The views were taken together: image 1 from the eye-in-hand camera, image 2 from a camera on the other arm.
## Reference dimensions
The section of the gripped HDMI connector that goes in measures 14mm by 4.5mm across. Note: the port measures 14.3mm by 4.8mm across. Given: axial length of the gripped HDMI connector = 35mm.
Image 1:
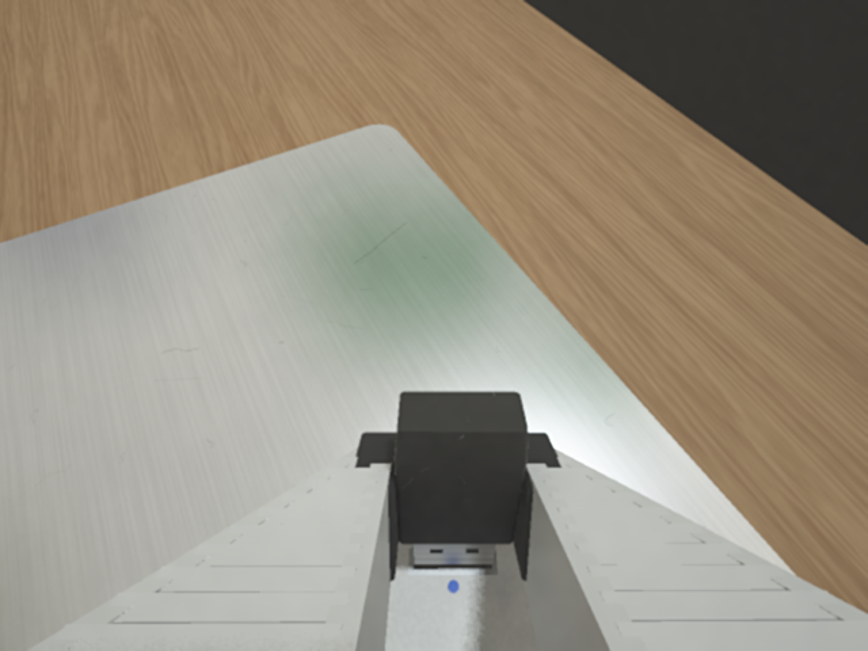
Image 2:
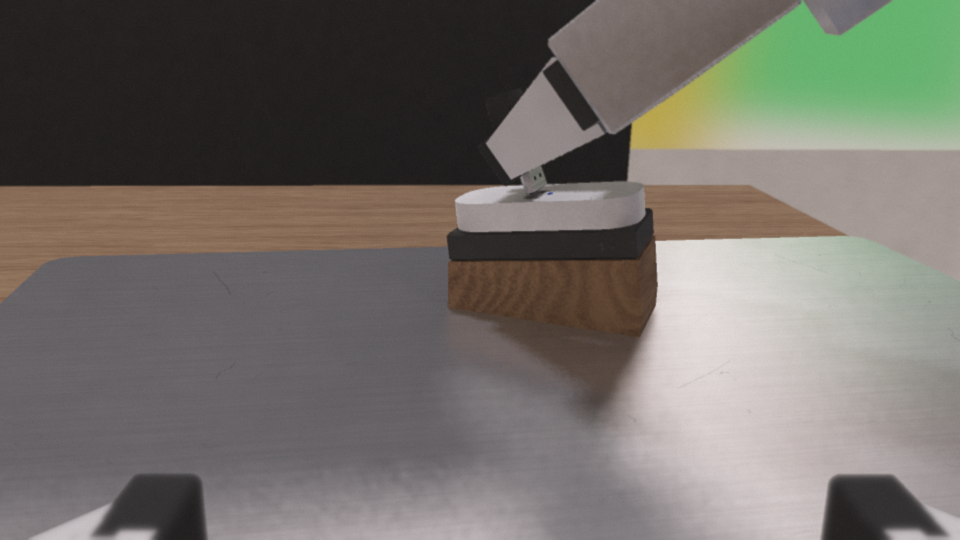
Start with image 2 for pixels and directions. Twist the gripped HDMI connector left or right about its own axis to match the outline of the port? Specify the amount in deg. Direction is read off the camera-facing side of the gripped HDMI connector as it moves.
0 degrees

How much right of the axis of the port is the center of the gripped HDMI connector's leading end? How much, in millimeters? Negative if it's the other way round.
0

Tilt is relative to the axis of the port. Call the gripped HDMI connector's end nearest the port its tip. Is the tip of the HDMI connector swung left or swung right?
It's swung right.

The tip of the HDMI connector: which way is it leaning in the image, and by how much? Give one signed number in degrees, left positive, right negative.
-14°

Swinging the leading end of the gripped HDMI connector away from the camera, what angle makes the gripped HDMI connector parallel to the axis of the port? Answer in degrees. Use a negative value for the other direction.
+5

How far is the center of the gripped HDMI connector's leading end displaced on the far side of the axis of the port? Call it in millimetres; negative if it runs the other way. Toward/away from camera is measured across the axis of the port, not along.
0

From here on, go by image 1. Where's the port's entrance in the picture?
(452, 555)

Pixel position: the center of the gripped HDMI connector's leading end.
(453, 552)

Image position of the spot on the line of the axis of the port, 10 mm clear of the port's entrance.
(454, 537)

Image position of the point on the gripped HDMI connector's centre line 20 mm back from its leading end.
(457, 481)

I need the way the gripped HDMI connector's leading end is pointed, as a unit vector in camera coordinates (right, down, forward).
[-0.01, 0.84, 0.55]

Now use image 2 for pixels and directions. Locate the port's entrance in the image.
(536, 194)

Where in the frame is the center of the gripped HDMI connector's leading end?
(535, 189)

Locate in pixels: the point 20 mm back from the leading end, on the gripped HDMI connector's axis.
(517, 135)

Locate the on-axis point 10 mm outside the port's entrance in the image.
(533, 166)

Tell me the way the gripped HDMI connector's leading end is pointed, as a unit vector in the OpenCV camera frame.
[0.33, 0.93, 0.16]

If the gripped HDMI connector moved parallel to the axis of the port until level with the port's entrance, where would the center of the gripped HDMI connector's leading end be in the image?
(536, 194)

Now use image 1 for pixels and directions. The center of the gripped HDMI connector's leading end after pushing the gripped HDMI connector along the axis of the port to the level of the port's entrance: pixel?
(452, 555)

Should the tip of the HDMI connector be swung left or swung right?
It should be swung left.

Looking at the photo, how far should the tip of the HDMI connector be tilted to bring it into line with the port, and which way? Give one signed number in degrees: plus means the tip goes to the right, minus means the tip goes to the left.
-2°
